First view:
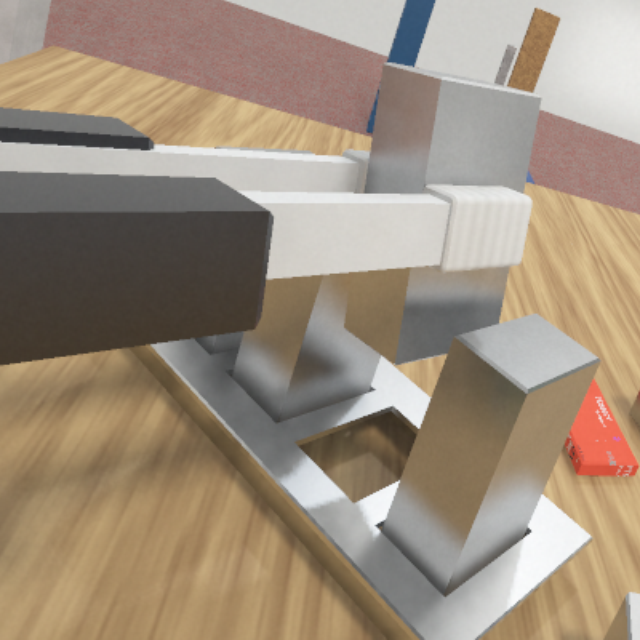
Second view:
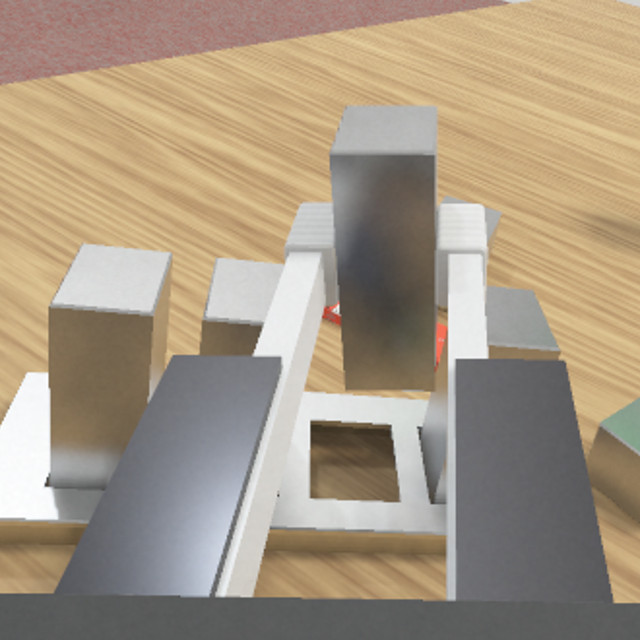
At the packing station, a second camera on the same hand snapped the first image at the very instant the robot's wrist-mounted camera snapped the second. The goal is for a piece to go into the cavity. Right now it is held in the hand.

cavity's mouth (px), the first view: (375,449)
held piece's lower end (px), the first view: (421,337)
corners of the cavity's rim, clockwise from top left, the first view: (294,442), (393,405), (448,455), (353,503)
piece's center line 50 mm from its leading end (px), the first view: (462,96)
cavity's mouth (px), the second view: (353,458)
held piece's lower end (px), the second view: (393,356)
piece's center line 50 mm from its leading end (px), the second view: (387,143)
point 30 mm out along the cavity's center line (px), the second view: (374,356)
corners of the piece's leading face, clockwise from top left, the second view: (359,326), (434,326), (432,391), (348,390)
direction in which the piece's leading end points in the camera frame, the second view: [0.00, 0.88, 0.47]
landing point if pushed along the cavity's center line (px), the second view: (369,467)
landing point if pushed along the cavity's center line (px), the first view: (375,463)

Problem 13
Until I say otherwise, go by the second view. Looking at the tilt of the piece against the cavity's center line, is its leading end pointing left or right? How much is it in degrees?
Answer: right, 11 degrees

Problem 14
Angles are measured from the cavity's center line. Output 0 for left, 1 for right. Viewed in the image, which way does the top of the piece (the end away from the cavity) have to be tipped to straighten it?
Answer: 1

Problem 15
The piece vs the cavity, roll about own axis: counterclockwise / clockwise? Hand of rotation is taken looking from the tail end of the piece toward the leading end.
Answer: clockwise

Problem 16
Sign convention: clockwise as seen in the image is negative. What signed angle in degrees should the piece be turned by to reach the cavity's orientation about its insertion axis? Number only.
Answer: 9

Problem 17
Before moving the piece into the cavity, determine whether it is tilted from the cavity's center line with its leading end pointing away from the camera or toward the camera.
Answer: away

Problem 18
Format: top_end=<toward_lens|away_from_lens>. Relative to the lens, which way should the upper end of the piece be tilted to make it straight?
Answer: top_end=away_from_lens

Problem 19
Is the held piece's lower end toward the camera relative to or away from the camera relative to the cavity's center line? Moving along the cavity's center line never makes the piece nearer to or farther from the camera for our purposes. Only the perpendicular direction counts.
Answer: toward

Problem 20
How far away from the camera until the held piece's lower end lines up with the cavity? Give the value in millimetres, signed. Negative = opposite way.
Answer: 1.7
